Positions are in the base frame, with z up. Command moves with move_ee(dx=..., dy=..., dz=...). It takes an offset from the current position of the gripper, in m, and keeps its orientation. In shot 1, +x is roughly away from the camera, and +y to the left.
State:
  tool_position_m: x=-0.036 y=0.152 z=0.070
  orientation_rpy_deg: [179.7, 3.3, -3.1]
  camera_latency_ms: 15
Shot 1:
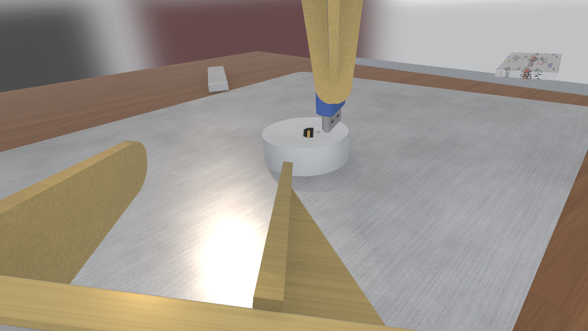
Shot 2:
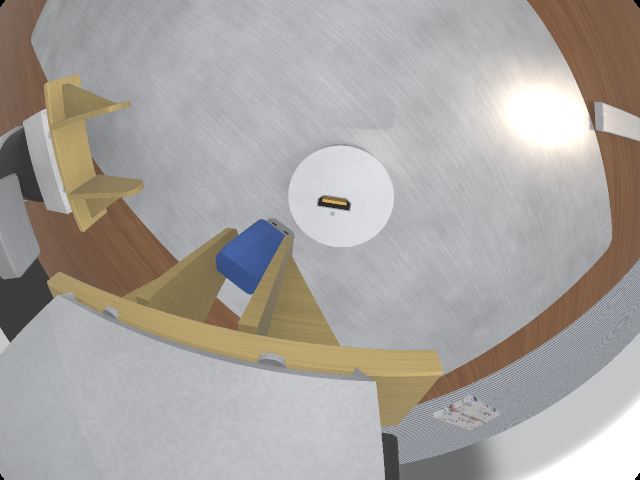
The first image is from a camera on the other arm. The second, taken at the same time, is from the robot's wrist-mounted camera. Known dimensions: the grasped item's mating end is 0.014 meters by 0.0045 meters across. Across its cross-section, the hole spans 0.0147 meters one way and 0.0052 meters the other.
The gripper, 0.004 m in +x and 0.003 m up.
move_ee(dx=0.004, dy=0.000, dz=0.003)
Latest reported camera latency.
15 ms
